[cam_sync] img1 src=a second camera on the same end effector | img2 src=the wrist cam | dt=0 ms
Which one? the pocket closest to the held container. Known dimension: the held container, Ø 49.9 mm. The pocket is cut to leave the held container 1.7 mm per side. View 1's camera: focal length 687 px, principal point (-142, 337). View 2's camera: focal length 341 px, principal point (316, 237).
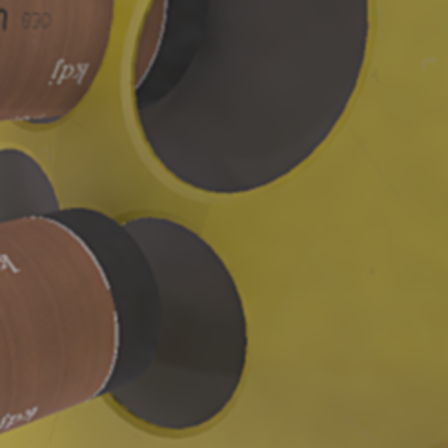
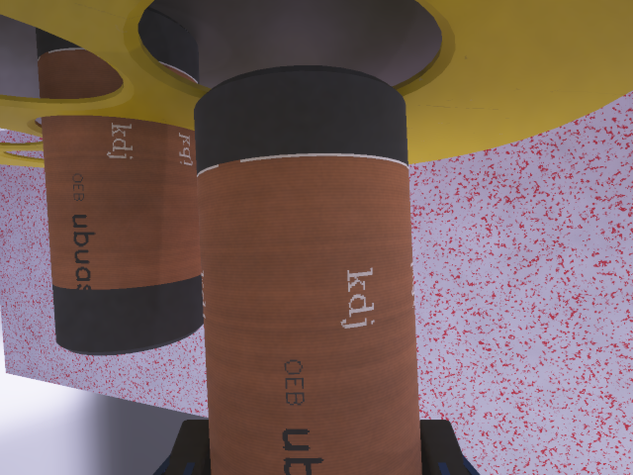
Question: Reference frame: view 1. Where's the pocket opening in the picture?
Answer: (147, 325)
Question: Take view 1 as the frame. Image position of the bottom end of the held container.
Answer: (89, 298)
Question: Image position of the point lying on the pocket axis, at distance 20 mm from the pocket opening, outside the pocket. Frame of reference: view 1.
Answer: (83, 339)
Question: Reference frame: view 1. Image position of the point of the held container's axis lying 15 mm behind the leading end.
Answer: (46, 311)
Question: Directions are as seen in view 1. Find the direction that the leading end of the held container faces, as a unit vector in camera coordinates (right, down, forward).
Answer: [0.88, -0.25, 0.40]
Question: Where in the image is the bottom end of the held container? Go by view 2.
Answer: (300, 111)
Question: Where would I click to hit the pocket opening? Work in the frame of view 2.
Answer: (294, 71)
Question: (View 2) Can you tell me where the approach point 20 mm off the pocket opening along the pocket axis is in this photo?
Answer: (295, 176)
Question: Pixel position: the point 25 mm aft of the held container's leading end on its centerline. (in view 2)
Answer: (305, 213)
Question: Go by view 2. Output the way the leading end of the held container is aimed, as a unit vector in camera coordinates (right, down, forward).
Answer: [-0.05, -1.00, -0.01]
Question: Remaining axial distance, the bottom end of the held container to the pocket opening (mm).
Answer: 2.5 mm
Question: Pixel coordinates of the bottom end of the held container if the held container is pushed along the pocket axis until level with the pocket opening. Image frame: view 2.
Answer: (300, 101)
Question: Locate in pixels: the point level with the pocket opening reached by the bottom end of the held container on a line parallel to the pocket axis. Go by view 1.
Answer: (96, 297)
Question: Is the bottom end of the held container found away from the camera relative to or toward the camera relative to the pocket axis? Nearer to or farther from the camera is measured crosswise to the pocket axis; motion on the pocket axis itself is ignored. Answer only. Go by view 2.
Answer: Away
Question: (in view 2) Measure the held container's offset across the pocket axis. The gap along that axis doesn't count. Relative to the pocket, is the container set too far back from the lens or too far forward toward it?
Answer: Too far back from the lens, 18.3 mm.
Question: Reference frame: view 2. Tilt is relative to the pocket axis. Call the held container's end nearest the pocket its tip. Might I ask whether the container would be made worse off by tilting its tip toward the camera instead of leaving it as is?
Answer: No
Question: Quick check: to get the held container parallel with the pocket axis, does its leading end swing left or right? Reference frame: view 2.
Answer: Right
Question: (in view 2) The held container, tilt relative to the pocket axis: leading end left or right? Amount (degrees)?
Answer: Left, 2 deg
